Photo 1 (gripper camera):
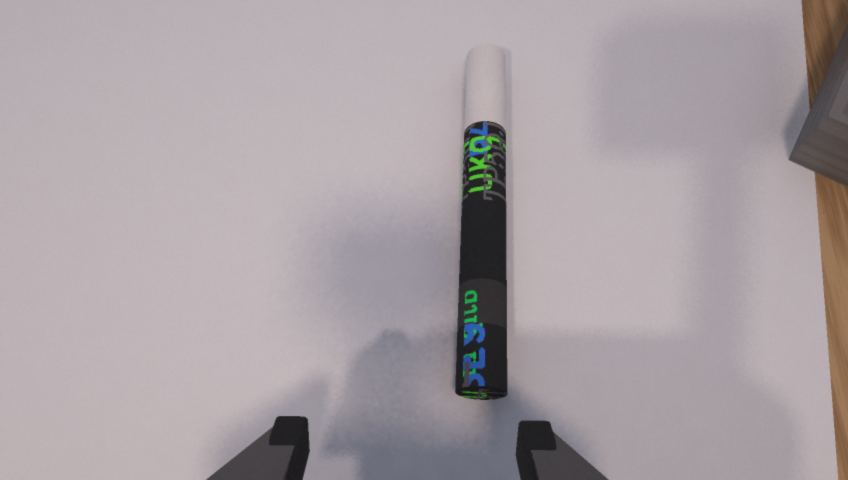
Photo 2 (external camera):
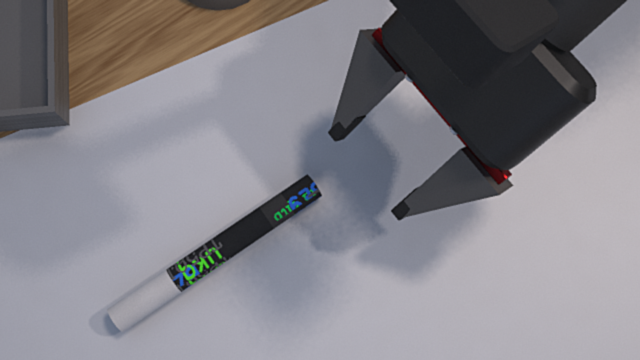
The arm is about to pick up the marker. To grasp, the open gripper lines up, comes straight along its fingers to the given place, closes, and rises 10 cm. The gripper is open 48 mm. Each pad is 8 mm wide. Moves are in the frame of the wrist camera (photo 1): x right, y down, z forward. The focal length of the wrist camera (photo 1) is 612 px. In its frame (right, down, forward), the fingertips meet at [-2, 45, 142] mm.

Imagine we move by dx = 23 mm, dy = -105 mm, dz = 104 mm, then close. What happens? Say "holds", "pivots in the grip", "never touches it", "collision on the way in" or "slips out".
holds

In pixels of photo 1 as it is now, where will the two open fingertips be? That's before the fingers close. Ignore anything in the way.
[415, 90] and [535, 93]

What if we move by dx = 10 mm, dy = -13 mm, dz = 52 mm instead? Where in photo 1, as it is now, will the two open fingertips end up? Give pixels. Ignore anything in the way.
[370, 341] and [522, 344]

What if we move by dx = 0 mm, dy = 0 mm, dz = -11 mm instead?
[299, 450] and [524, 454]

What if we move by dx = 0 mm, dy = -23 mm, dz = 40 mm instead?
[334, 312] and [496, 315]

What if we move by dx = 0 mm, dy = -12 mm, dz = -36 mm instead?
[270, 432] and [548, 437]

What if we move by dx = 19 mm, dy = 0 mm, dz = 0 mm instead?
[389, 434] and [596, 438]
